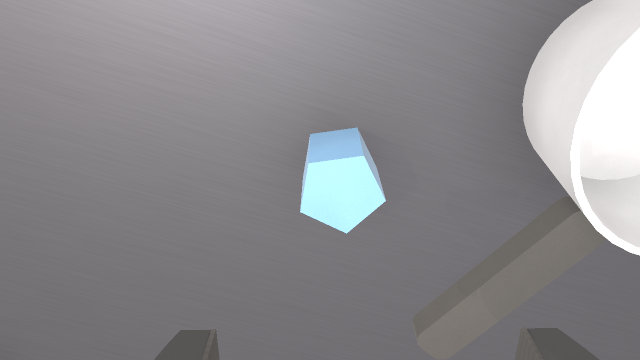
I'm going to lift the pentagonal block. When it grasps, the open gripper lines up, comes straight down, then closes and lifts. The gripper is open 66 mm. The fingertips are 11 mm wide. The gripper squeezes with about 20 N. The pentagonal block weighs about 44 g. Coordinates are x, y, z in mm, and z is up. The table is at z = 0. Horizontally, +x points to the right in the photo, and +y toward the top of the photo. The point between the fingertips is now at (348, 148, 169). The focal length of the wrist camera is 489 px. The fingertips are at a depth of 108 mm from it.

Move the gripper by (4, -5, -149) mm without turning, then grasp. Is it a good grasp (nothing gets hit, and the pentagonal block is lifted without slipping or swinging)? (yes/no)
yes

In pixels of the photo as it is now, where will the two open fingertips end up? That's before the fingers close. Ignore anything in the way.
(282, 144) and (413, 144)

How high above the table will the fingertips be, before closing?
21 mm

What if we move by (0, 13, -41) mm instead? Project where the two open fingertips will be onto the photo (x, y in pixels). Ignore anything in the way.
(241, 210) and (472, 209)
